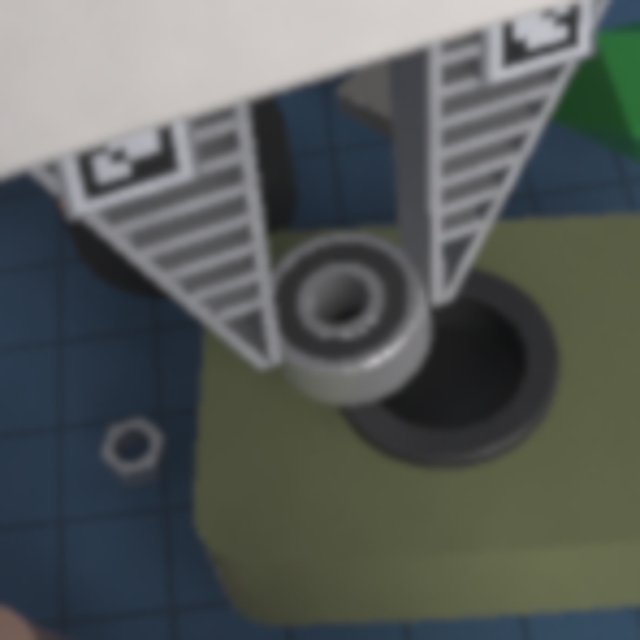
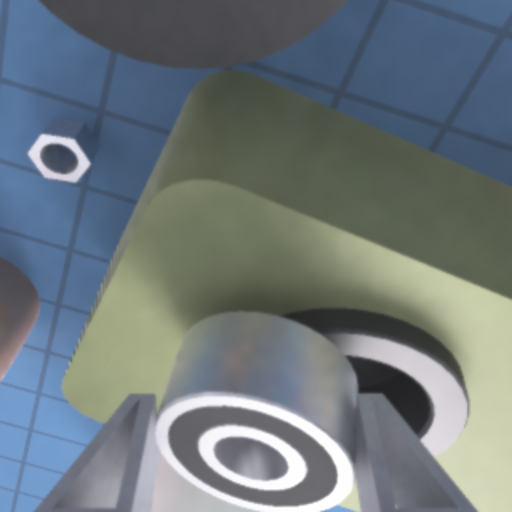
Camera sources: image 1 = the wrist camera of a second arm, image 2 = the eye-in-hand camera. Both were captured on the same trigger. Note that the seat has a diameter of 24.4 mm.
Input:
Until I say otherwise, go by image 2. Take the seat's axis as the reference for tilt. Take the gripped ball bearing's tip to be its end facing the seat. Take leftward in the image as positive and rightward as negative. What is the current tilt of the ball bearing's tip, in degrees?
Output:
-5.8°
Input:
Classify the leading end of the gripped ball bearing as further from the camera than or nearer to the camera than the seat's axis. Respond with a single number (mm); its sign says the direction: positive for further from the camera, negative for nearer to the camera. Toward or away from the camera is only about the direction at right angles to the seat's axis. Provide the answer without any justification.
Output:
-10
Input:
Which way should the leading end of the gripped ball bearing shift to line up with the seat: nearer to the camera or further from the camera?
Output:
Further
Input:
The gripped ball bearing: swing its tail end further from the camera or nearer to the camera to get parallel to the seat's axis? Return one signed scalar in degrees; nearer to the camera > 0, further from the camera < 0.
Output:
-0.4
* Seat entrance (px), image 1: [444, 356]
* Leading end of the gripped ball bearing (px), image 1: [352, 334]
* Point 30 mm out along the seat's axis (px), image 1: [438, 237]
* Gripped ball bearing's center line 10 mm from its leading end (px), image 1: [340, 299]
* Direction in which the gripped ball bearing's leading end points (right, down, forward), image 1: [0.12, 0.58, 0.80]
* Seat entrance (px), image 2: [342, 410]
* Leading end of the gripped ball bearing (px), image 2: [266, 373]
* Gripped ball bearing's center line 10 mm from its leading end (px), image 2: [250, 458]
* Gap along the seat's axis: 1 mm
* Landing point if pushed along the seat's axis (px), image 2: [266, 362]
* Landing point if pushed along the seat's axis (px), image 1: [352, 338]
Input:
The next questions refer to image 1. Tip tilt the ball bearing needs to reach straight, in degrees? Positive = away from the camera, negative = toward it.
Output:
-2.0°
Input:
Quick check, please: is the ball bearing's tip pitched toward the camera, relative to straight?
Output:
No
